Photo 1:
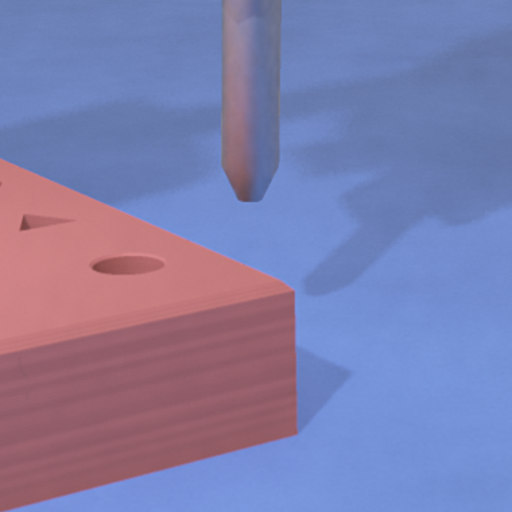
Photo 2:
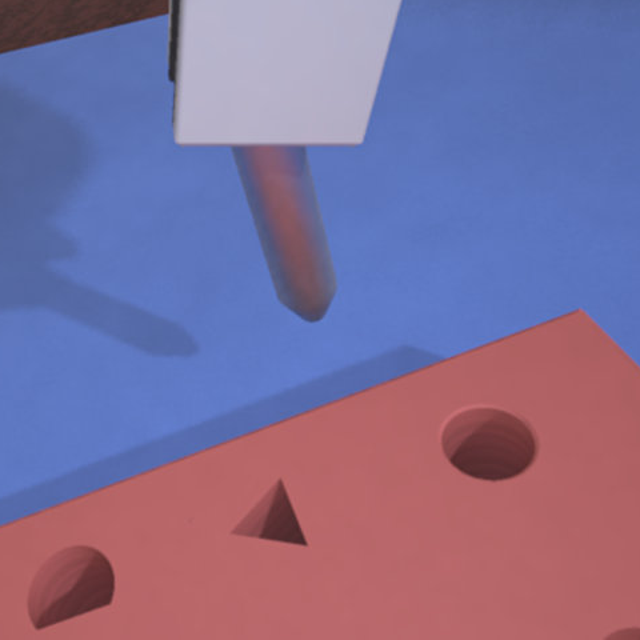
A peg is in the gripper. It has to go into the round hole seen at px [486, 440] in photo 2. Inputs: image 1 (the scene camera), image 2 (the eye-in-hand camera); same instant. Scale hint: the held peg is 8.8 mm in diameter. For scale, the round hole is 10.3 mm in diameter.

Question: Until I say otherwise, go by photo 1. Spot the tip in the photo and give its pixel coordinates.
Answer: (249, 199)

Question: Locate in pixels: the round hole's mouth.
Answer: (128, 263)

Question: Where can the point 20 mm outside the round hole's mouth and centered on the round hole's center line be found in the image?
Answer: (120, 123)

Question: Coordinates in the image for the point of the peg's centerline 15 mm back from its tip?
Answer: (250, 101)

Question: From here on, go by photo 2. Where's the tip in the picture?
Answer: (313, 313)

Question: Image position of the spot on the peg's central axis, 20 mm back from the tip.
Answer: (285, 210)

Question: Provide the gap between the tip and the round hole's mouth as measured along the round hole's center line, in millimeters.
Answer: 2.5

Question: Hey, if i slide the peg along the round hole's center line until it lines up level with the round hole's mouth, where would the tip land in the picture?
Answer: (316, 324)

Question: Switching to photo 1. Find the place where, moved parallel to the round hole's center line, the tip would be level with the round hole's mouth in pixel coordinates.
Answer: (250, 215)

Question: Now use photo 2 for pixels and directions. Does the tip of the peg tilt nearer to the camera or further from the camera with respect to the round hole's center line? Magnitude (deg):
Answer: 2.1° nearer

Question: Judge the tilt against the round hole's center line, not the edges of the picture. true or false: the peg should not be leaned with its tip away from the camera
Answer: false

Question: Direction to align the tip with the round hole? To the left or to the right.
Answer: right

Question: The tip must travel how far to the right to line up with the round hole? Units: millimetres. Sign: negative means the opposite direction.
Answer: 18.7

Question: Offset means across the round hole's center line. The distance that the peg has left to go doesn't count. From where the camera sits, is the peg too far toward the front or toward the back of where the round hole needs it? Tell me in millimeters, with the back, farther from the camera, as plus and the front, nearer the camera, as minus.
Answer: +23.1 mm

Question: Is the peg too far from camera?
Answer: Yes
